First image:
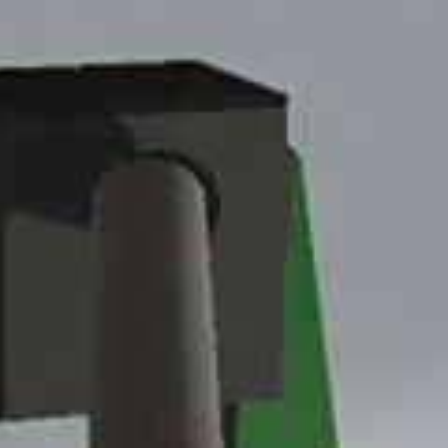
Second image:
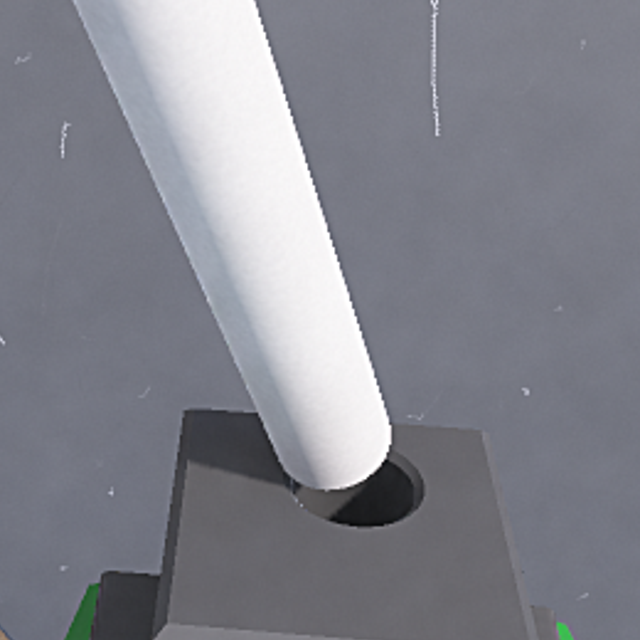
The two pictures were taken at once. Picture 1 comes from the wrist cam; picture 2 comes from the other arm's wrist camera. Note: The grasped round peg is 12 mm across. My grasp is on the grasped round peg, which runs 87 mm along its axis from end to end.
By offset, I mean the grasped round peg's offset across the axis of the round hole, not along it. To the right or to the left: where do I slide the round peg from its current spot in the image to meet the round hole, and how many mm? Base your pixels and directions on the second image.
To the right, 2.6 mm

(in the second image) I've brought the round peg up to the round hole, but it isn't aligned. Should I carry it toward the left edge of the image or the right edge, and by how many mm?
The right edge, 2.6 mm

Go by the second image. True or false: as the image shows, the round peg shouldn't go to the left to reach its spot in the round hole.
True

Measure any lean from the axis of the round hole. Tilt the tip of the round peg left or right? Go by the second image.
Left

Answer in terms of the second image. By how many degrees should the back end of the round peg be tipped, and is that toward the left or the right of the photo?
15°, toward the right.

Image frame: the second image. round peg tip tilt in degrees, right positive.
15

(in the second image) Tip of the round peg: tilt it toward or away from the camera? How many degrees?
Toward, 23°

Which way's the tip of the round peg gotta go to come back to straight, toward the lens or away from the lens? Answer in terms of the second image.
Toward

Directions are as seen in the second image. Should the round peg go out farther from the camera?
No
